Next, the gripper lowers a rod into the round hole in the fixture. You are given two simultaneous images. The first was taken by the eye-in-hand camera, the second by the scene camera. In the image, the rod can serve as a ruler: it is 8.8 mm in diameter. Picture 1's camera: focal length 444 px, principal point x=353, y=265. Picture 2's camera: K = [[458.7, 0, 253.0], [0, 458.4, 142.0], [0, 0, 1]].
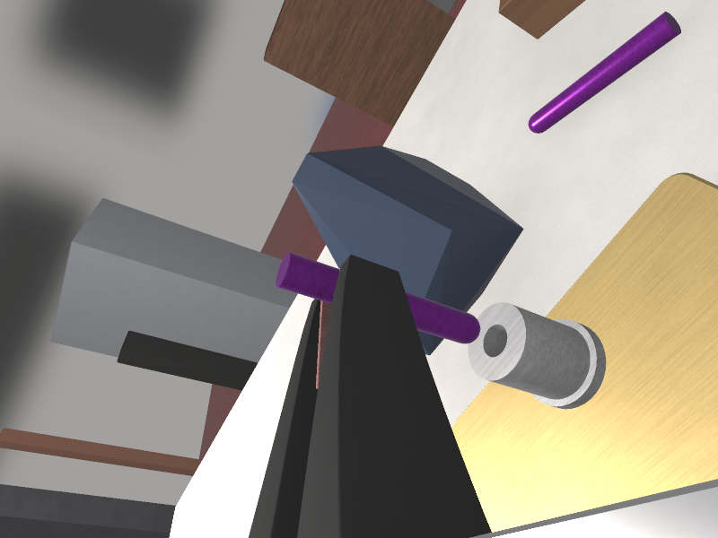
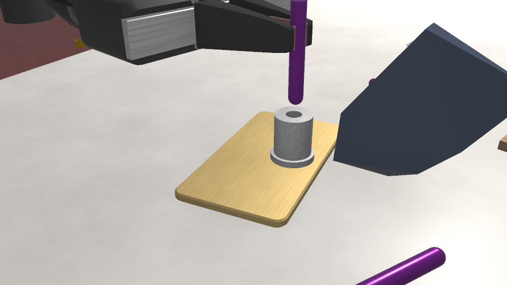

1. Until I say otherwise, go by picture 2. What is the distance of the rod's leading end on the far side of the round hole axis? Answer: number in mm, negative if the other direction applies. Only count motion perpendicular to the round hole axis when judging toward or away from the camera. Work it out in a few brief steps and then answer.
Picture 2: leading end at x=295, y=104, round hole at x=293, y=114
Picture 1: leading end at x=476, y=331, round hole at x=494, y=340
Let g be the gap along the axis, d the offset away from picture 2's camera, and s the offset to the right in picture 2
s ≈ 0.6 mm
In picture 2 it looks 5.9 mm out along the axis: 0.91 g + 0.41 d = 5.9
In picture 1 it looks -0.6 mm across the axis (down is positive): 0.98 d - 0.19 s = -0.6
Solving: g = 6.7 mm, d = -0.5 mm
Final answer: -0.5
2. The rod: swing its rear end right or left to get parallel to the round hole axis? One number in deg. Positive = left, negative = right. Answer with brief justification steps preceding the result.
Leading end at x=295, y=104
50 mm back along its center line: x=298, y=17
If it were straight, that would be at x=299, y=17
The difference has a component of 0.7 px left
At about 1.89 px/mm, that's 0.7 / 1.89 = 0.4 mm
Its rear end leans asin(0.4 / 50) = 0° that way
Final answer: 0
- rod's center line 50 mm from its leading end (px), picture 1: x=316, y=280
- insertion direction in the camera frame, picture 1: [0.88, 0.32, 0.36]
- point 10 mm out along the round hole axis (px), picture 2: x=294, y=98
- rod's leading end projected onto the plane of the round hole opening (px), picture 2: x=294, y=114
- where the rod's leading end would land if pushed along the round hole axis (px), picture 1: x=494, y=338
